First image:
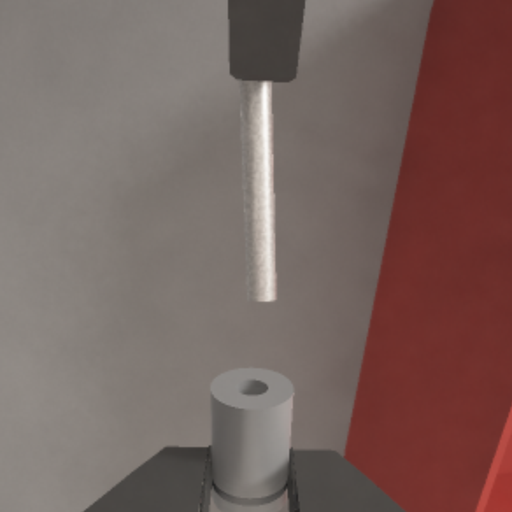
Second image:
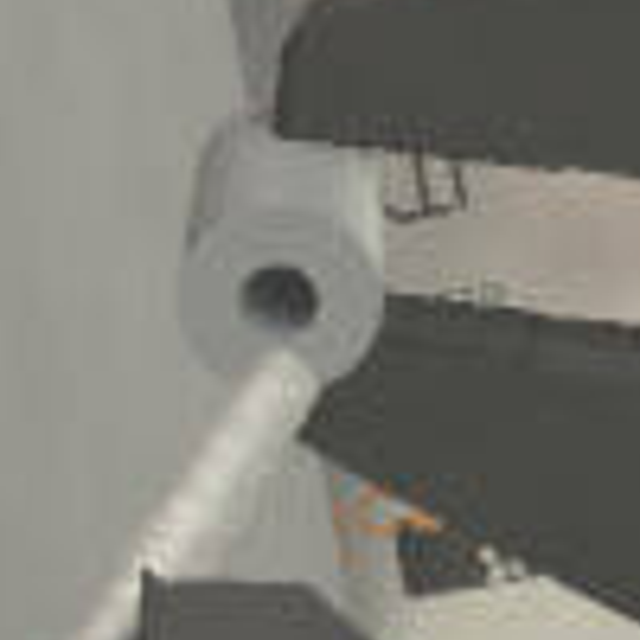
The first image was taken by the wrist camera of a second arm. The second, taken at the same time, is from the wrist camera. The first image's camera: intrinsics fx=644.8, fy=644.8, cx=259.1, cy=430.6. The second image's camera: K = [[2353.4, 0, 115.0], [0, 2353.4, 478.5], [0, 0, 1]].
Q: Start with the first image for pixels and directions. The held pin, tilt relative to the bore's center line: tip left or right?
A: right
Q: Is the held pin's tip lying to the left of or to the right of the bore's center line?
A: right
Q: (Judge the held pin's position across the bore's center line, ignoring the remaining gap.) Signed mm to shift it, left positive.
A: 1 mm
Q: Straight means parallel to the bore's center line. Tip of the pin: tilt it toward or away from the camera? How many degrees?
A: Away, 15°
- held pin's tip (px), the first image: (261, 299)
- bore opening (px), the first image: (252, 387)
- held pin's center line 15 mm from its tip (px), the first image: (258, 191)
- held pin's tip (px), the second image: (282, 385)
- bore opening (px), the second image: (278, 301)
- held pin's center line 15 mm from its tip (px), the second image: (202, 506)
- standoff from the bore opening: 15 mm
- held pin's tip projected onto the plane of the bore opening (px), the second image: (288, 285)
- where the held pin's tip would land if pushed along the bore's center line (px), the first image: (259, 389)
